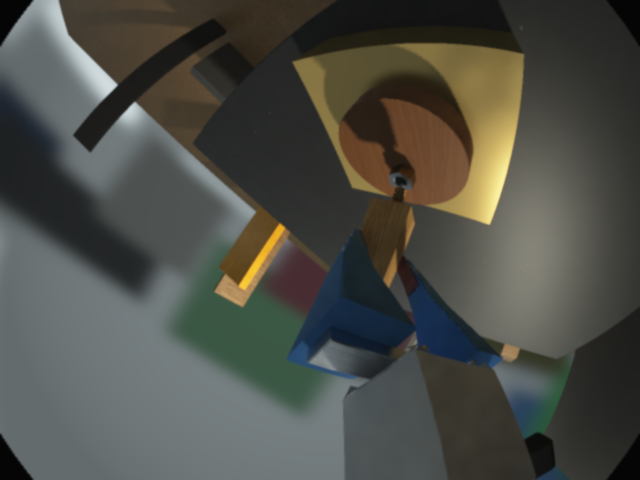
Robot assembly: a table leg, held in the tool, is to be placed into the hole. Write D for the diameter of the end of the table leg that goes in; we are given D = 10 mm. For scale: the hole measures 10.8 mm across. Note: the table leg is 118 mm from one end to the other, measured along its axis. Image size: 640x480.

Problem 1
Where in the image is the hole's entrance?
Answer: [400, 182]

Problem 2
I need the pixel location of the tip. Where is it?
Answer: [400, 189]

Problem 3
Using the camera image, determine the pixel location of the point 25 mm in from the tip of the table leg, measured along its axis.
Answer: [392, 215]

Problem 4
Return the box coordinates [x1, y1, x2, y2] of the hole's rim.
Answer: [394, 177, 406, 186]

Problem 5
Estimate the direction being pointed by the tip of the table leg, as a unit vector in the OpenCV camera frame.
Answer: [0.40, -0.89, 0.22]

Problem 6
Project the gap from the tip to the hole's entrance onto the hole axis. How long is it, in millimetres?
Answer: 6 mm

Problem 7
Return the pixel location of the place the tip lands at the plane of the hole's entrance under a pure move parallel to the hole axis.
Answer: [403, 184]

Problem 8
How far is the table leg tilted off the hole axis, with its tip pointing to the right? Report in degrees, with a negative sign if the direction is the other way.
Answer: -6.4

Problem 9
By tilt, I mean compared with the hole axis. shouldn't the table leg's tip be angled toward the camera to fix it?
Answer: no
